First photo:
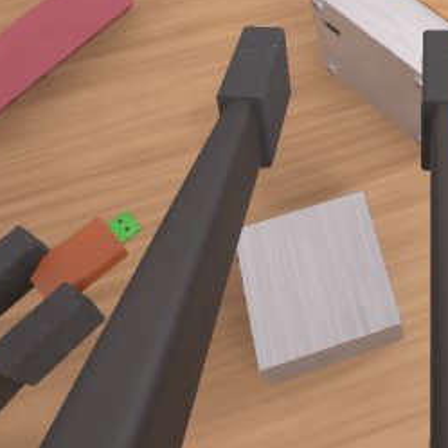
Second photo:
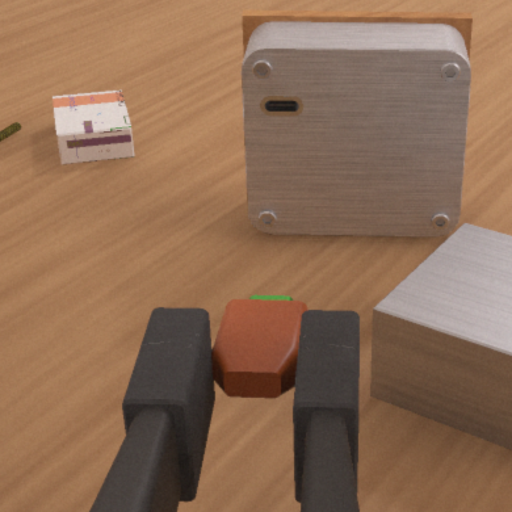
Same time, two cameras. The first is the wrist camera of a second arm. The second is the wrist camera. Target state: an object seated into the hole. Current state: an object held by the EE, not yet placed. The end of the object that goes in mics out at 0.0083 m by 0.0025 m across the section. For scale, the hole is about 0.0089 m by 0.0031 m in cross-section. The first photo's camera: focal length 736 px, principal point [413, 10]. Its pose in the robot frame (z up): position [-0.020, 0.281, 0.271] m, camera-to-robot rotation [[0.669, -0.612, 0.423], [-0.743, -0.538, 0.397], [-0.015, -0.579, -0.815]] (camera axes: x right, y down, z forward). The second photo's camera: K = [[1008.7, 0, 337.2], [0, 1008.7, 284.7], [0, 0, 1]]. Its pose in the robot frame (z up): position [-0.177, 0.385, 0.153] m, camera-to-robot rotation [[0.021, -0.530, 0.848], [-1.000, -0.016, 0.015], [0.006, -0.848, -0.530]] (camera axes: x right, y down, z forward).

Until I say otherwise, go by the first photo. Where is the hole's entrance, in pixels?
[331, 27]
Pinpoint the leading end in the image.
[134, 219]
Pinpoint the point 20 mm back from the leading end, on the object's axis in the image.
[73, 265]
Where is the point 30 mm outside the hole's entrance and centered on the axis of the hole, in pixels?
[268, 82]
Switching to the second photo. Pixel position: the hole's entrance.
[281, 106]
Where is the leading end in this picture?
[271, 300]
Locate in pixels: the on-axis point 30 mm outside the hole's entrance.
[273, 155]
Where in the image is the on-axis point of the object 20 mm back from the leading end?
[259, 352]
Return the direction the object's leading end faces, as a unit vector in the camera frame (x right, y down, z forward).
[0.04, -0.41, 0.91]
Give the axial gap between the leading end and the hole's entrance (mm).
88.7 mm
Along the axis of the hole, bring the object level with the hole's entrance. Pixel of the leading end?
[297, 114]
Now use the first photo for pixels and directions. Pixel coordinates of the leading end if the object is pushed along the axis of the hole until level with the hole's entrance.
[340, 37]
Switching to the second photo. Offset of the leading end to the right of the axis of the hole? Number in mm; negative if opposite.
4.4
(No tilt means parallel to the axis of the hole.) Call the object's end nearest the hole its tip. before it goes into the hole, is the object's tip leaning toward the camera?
no
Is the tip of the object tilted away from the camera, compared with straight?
Yes
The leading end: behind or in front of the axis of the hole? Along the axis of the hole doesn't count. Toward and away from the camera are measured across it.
Behind
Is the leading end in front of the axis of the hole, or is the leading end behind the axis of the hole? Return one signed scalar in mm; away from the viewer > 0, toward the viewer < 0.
1.6
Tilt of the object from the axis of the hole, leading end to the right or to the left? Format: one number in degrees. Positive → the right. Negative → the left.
2
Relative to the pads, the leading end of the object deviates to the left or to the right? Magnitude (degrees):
Right, 1°
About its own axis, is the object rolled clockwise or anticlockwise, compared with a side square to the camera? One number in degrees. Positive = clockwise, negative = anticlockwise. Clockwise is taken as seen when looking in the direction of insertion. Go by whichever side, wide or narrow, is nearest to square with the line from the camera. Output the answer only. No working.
-12
